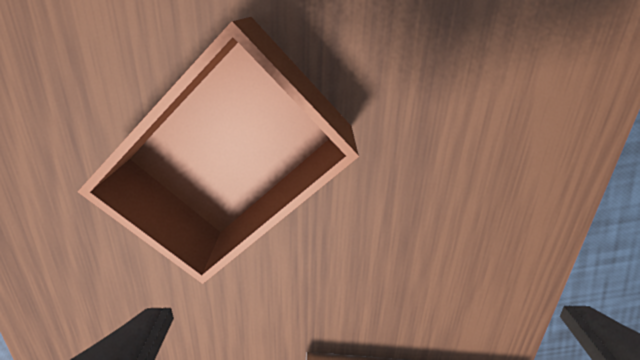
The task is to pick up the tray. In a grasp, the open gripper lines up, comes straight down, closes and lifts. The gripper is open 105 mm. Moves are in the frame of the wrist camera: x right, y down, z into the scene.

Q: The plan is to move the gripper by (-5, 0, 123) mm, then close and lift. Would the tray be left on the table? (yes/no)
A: yes

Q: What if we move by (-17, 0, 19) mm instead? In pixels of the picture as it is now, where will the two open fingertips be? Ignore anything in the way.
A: (142, 291) and (468, 289)

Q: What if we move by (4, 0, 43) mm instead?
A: (228, 272) and (498, 270)

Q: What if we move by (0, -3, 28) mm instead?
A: (205, 275) and (507, 274)

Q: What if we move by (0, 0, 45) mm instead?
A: (218, 271) and (486, 269)

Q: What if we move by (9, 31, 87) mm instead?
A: (259, 312) and (466, 311)

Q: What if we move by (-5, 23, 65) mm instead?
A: (220, 312) and (455, 310)
